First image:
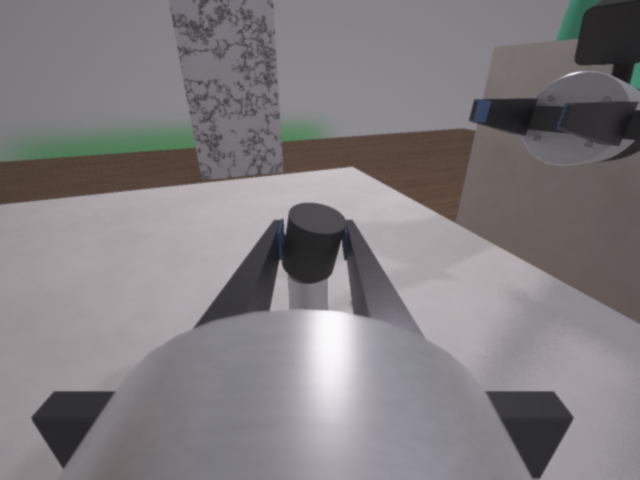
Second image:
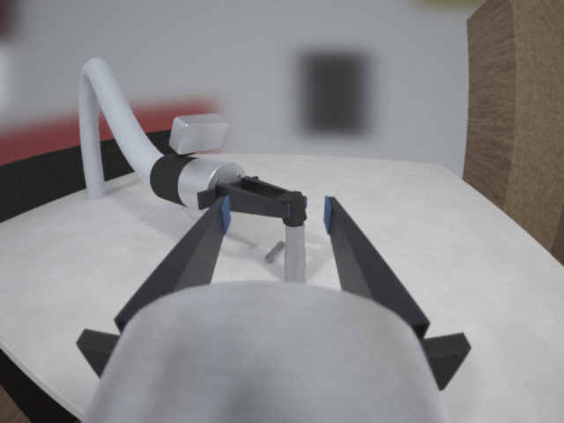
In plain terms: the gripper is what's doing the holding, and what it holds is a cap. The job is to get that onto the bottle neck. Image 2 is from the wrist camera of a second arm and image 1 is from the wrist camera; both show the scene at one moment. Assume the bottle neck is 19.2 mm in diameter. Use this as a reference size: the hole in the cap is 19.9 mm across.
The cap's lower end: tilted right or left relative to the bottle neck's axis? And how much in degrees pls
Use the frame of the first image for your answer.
Left, 11°

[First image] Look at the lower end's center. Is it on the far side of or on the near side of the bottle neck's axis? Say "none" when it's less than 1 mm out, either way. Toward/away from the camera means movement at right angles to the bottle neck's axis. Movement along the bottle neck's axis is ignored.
none

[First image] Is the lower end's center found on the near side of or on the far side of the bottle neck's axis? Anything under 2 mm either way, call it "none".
none

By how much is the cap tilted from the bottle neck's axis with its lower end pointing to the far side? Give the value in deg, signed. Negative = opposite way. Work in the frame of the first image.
7

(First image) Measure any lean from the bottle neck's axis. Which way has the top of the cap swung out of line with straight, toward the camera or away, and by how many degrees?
Toward the camera, 7°
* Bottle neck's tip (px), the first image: (307, 271)
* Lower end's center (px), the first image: (307, 264)
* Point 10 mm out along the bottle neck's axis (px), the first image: (307, 252)
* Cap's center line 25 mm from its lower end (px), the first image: (317, 218)
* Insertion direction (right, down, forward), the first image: [0.00, 0.88, 0.47]
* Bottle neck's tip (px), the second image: (295, 223)
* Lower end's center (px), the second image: (294, 219)
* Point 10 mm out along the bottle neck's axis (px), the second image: (295, 214)
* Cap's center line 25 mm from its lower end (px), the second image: (289, 196)
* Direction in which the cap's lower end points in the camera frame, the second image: [0.22, 0.89, 0.41]
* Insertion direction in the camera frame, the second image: [0.01, 0.94, 0.34]
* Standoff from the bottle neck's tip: 3.8 mm
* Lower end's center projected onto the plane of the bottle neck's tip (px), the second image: (294, 223)
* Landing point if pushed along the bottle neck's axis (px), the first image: (307, 271)
